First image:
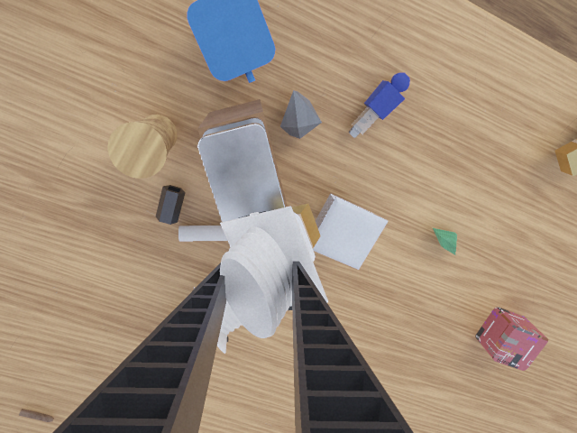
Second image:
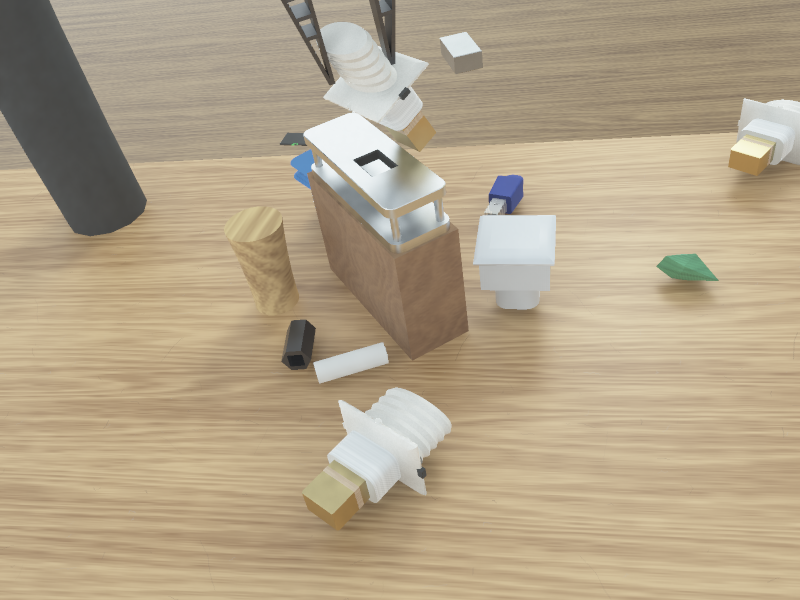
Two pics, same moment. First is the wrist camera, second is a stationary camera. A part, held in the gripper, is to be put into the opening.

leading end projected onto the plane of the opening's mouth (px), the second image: x=417, y=143
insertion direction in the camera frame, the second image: [0.13, 0.74, 0.66]
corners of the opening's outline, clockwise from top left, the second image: x=354, y=159, x=377, y=150, x=396, y=165, x=372, y=175
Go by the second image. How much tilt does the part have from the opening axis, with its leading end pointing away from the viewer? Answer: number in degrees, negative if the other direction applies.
11.0
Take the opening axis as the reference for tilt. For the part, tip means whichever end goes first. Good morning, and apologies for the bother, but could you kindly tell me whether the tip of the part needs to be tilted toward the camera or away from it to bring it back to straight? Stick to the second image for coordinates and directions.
Toward
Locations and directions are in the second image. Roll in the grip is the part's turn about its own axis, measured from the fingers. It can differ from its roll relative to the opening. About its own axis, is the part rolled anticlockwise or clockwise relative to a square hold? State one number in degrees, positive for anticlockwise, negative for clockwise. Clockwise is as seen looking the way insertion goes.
23.7
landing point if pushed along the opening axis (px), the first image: x=303, y=219
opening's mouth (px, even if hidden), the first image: x=256, y=232
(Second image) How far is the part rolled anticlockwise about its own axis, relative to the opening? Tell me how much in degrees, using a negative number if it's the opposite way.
7.9
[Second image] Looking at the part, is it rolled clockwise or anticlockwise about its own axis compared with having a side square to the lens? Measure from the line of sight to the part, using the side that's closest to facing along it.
anticlockwise
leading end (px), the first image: x=303, y=221
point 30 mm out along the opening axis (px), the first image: x=257, y=253
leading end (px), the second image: x=416, y=137
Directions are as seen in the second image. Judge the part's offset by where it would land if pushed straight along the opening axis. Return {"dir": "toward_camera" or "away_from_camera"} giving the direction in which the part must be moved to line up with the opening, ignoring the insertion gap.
{"dir": "toward_camera"}
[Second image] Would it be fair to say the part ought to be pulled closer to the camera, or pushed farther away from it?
pulled
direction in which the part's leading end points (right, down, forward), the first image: [0.35, -0.42, 0.84]
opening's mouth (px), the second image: x=375, y=162
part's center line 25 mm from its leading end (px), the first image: x=289, y=240
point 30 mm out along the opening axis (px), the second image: x=366, y=117
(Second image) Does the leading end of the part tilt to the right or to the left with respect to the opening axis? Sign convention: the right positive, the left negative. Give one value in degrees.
23.7
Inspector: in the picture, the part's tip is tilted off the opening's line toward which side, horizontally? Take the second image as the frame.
Right
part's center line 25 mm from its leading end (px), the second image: x=395, y=110
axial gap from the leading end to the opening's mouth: 4 mm
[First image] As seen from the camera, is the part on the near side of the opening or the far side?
near
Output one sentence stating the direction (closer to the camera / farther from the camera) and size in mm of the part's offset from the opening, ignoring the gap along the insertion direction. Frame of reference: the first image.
The part is 3 mm closer to the camera.
